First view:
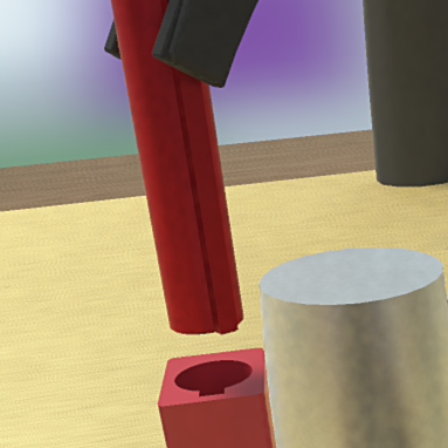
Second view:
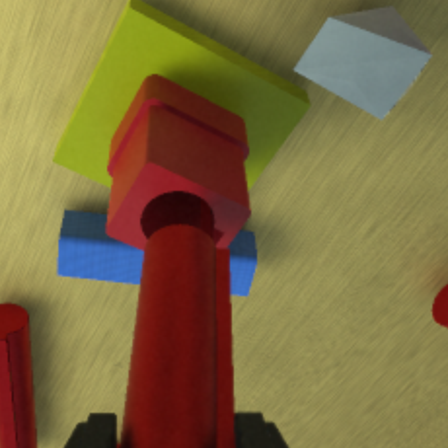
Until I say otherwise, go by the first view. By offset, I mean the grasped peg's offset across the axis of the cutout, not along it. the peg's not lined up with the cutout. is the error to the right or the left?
to the right
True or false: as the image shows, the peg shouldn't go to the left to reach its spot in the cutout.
False
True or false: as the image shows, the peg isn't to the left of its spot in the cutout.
True
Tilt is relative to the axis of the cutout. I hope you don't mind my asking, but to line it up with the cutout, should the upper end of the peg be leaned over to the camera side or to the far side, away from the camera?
Camera side
